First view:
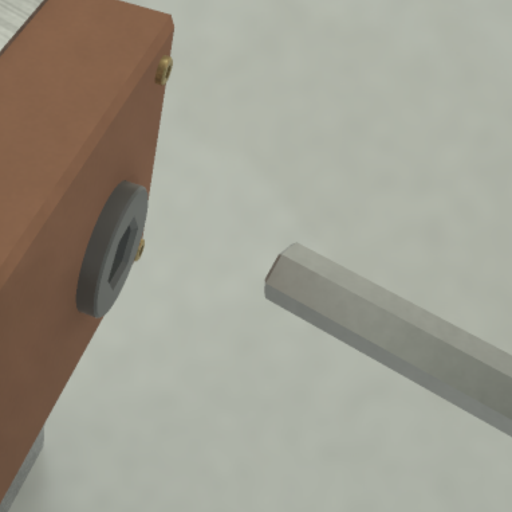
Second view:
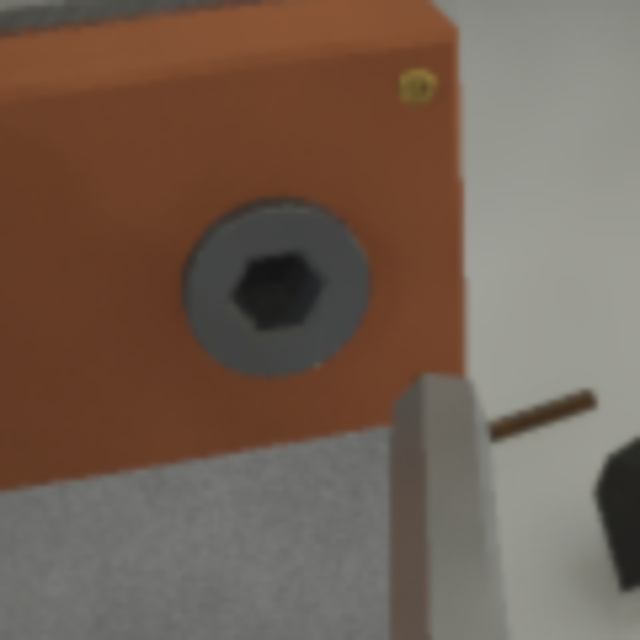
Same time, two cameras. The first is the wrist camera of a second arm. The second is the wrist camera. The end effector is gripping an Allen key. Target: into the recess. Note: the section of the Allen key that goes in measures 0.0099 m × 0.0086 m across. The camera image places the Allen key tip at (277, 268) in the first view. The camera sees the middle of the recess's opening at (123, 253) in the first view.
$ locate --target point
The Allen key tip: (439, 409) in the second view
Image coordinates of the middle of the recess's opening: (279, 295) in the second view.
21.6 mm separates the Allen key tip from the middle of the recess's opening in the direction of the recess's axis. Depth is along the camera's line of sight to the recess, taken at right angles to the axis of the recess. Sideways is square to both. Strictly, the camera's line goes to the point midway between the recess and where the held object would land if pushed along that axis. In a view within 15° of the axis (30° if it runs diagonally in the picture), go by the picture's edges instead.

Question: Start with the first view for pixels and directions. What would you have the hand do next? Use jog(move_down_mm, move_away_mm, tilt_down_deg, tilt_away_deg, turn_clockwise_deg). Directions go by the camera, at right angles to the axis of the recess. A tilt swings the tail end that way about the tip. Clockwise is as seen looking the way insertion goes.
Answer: jog(5.5, -11.1, -10, 12, -13)
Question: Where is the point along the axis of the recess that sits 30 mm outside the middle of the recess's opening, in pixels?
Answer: (318, 322)
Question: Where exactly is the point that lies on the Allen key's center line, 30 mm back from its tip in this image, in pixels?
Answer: (460, 368)
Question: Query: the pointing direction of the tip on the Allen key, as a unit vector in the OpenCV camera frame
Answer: [-0.77, -0.49, 0.42]
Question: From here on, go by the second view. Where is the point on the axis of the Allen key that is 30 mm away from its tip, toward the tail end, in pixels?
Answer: (447, 587)
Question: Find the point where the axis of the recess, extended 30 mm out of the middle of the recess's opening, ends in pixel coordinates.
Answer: (343, 437)
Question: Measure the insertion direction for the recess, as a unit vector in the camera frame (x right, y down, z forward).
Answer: [-0.28, -0.39, 0.88]
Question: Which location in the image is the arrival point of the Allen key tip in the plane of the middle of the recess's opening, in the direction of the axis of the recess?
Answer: (384, 313)
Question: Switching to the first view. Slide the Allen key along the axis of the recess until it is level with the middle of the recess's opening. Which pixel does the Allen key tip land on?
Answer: (148, 224)
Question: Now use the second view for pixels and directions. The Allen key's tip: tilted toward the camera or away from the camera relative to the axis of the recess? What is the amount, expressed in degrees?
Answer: away, 7°
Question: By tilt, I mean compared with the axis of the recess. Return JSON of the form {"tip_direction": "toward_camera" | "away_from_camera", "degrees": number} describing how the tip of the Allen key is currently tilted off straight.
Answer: {"tip_direction": "away_from_camera", "degrees": 7}
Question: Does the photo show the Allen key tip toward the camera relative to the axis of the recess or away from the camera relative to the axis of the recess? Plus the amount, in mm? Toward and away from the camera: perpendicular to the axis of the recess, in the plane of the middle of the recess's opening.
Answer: away, 8.1 mm
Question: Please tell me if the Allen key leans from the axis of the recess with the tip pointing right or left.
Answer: right
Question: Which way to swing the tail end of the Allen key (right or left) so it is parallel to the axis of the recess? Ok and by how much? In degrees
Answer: right, 14°
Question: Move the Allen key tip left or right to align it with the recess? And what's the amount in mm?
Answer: left, 9.5 mm
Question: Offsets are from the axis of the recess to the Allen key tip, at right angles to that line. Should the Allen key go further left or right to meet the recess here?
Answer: left
